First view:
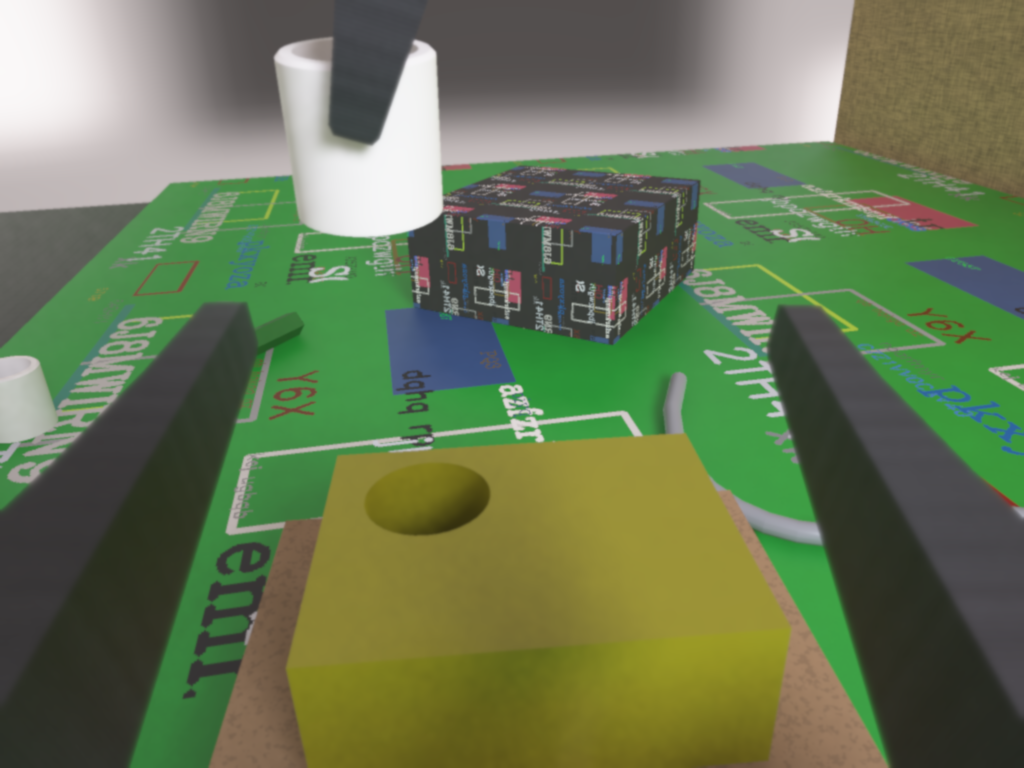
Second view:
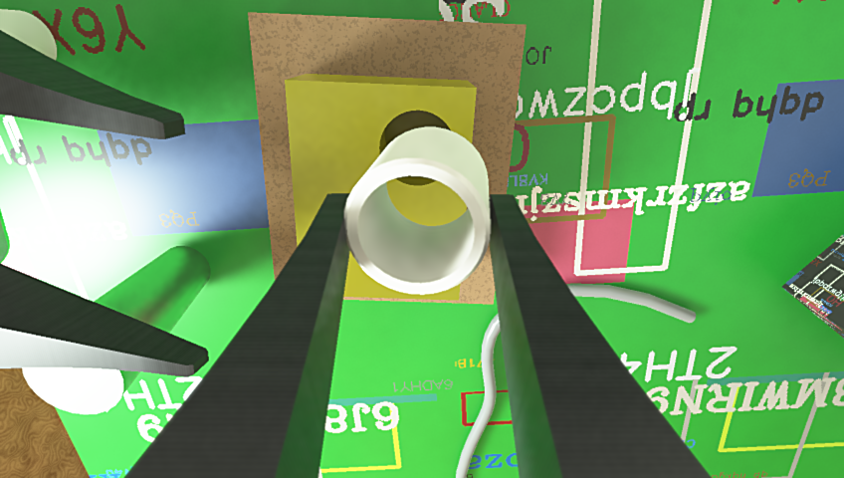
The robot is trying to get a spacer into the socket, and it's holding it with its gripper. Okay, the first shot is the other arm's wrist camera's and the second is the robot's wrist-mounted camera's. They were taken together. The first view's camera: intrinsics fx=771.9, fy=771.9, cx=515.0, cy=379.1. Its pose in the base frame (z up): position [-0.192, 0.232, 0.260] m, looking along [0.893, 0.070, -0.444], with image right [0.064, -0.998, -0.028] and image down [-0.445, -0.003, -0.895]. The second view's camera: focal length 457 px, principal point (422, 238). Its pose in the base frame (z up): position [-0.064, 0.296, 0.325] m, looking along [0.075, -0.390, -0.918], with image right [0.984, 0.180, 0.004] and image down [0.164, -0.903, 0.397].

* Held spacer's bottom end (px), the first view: (371, 208)
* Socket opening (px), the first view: (427, 496)
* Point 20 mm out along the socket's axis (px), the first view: (419, 413)
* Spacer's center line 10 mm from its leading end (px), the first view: (365, 153)
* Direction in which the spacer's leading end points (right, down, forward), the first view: [-0.01, 0.84, 0.55]
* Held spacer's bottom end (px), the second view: (430, 184)
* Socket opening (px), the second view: (417, 149)
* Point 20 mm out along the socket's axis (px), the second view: (416, 163)
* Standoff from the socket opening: 61 mm
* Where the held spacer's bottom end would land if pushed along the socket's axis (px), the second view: (426, 134)
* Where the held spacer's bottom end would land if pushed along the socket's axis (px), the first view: (402, 489)

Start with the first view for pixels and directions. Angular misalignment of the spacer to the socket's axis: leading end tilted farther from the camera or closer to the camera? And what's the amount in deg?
Farther, 7°

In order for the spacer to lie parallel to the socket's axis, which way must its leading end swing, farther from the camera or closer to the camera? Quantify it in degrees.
Closer, 7°

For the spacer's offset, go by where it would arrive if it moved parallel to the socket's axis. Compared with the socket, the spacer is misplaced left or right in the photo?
Left

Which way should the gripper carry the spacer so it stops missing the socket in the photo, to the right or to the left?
It should carry it to the right.

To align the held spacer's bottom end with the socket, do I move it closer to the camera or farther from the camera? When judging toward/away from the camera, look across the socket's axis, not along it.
Closer

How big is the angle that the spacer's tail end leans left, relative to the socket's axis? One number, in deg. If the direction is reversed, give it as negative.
-1

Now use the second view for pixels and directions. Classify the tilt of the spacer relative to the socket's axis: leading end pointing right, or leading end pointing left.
Right

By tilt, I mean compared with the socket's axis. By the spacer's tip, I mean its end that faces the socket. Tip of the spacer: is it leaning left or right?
Right.

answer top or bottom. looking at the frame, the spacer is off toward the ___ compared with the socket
top

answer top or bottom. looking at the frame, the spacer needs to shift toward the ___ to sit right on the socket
bottom
